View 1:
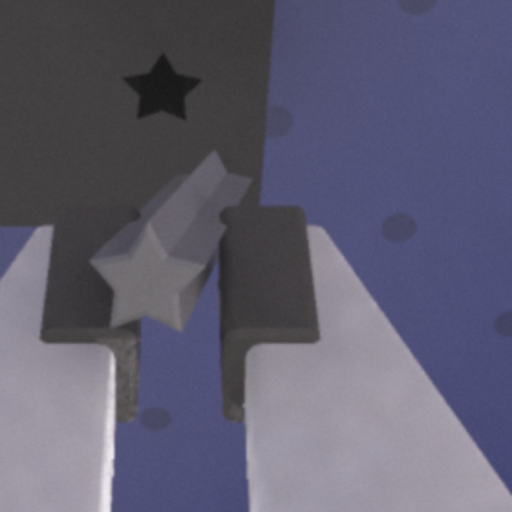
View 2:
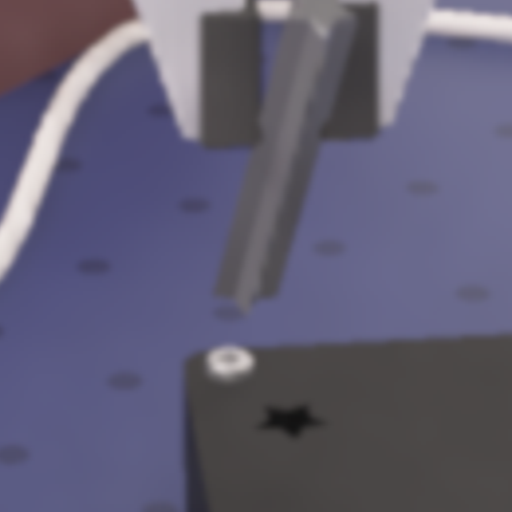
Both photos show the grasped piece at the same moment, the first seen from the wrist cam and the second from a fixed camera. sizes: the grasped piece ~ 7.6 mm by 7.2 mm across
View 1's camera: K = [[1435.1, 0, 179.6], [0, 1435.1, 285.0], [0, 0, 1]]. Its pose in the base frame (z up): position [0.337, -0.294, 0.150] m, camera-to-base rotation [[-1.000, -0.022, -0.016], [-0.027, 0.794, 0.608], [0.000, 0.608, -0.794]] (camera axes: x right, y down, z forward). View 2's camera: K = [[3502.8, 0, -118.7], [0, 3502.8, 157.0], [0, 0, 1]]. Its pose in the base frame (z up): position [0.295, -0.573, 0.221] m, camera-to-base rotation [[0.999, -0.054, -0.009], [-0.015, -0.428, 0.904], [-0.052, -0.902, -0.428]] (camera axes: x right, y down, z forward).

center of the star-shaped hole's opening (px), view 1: x=162, y=90
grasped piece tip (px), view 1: x=213, y=189
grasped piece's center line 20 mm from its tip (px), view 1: x=193, y=217
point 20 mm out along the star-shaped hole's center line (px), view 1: x=160, y=194
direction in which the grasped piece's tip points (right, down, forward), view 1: [0.11, -0.19, 0.98]
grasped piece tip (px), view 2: x=243, y=289
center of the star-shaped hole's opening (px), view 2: x=290, y=420
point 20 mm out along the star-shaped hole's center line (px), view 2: x=290, y=267
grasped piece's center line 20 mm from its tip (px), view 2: x=272, y=183
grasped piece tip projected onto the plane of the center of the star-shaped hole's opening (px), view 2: x=244, y=416
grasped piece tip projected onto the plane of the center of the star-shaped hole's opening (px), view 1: x=210, y=102
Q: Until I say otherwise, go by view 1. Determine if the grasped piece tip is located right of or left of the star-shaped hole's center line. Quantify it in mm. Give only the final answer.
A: 5 mm right
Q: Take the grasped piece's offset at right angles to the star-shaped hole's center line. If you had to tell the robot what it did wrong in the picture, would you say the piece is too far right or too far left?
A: I'd say it's too far right.
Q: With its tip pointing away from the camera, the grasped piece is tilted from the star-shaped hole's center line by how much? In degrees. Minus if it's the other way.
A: 27
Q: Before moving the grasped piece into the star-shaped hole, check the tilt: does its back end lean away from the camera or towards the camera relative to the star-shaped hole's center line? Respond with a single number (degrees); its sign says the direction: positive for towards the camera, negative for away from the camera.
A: 27
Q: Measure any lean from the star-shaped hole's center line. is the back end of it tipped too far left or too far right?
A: left
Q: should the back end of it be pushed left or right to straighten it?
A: right
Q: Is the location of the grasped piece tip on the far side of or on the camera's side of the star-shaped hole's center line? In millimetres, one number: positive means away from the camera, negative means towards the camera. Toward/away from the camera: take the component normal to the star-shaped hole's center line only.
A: 2
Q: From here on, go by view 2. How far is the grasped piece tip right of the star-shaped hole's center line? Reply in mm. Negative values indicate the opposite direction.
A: -5
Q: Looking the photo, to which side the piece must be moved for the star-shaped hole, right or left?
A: Right
